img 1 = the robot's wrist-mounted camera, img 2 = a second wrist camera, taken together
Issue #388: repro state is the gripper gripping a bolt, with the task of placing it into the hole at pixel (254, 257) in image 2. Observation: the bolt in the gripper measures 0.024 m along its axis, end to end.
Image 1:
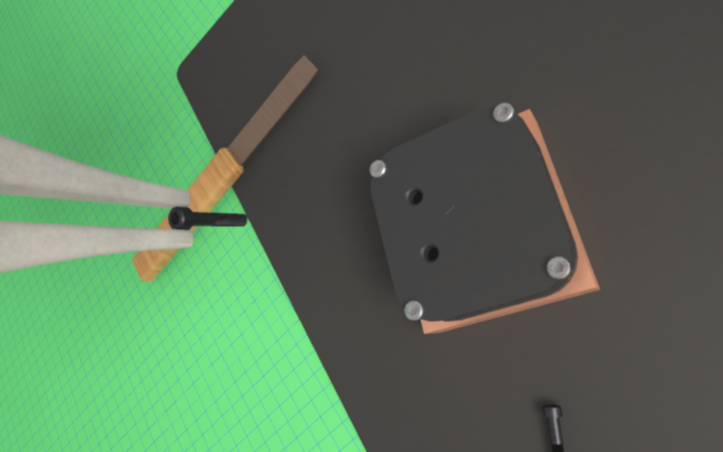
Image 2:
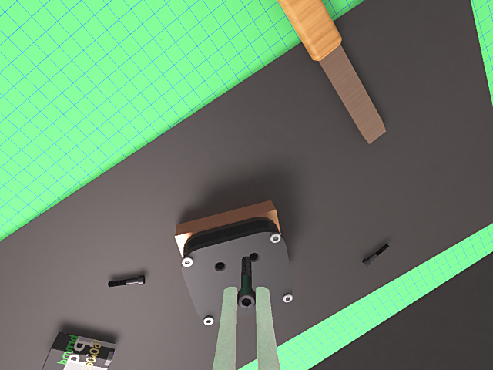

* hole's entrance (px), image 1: [414, 196]
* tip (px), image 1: [243, 220]
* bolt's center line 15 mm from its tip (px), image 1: [202, 219]
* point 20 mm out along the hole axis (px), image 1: [388, 182]
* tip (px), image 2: [246, 260]
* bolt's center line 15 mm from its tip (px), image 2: [246, 284]
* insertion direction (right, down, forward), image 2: [-0.15, -0.37, 0.91]
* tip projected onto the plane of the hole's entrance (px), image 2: [233, 207]
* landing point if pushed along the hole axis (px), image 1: [332, 242]
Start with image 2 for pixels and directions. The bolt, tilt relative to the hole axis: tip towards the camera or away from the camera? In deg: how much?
4° away
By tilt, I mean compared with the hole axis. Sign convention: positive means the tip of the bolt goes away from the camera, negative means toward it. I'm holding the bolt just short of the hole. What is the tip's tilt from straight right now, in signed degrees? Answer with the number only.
4
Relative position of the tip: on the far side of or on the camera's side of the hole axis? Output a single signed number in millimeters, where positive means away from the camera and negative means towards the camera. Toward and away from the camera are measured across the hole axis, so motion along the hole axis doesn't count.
-36.4
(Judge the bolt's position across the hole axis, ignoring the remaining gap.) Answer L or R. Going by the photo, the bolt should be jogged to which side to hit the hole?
R
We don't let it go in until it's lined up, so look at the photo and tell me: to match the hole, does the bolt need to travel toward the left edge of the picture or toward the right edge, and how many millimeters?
Toward the right edge, 3.9 mm
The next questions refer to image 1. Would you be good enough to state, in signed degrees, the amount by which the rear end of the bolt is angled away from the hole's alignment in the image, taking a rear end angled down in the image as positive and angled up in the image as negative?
+9°
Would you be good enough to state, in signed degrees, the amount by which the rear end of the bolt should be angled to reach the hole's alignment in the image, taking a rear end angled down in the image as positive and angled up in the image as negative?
-9°
